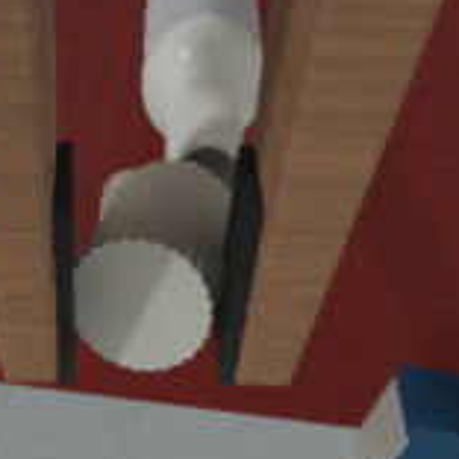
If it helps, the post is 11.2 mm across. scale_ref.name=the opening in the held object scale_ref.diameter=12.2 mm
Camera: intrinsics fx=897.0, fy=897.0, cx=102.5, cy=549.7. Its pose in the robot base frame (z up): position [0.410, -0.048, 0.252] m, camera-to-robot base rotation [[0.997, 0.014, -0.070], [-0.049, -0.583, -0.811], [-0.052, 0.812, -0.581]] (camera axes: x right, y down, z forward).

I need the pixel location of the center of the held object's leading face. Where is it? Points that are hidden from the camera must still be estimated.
(174, 224)
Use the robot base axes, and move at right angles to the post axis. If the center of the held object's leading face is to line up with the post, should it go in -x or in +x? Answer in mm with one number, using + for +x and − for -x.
4
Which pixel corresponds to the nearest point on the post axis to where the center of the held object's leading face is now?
(206, 221)
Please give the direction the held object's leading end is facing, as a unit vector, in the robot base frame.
[0.19, -0.13, -0.97]
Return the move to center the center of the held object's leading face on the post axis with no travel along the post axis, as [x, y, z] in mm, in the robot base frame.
[4.3, 0.4, 0.0]
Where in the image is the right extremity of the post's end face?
(245, 176)
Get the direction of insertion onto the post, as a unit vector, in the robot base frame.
[0.00, 0.00, -1.00]
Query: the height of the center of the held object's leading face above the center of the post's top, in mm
10 mm
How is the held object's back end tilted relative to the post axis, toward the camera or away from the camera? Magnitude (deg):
toward, 8°
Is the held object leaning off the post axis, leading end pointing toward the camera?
no
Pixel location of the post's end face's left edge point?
(165, 179)
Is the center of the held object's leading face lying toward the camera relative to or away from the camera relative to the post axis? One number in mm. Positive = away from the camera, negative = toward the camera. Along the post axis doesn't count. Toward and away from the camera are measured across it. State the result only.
0
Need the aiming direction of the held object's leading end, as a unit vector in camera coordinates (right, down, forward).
[0.25, -0.71, 0.66]
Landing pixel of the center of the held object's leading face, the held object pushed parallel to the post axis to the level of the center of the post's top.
(174, 181)
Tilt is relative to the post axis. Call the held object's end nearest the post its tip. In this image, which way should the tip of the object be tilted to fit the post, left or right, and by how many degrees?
Left, 11 degrees
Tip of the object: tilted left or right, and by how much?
Right by 11°
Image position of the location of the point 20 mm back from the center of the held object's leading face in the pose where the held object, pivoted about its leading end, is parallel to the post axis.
(173, 322)
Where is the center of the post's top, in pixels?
(205, 178)
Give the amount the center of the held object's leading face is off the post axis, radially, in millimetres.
4 mm
